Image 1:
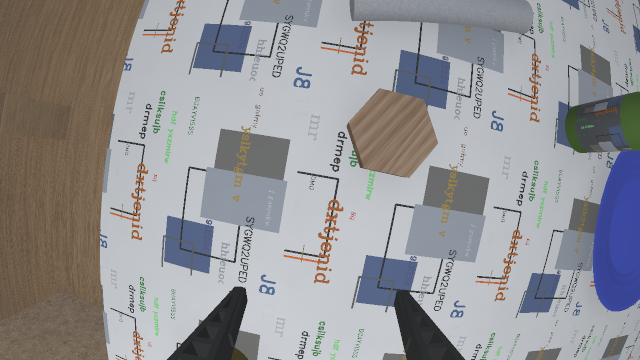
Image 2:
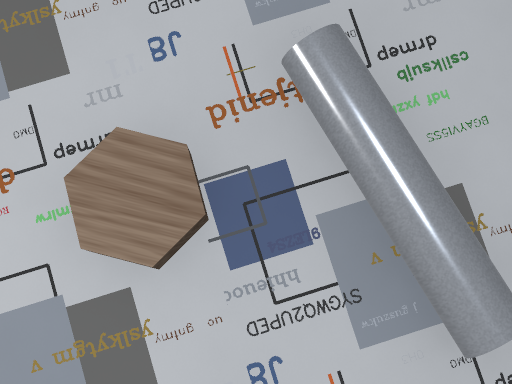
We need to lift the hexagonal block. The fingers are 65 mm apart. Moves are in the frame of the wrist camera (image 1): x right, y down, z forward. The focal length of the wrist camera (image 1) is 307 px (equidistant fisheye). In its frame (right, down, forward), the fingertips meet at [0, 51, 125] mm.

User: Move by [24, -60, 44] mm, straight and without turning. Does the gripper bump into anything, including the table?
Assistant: No
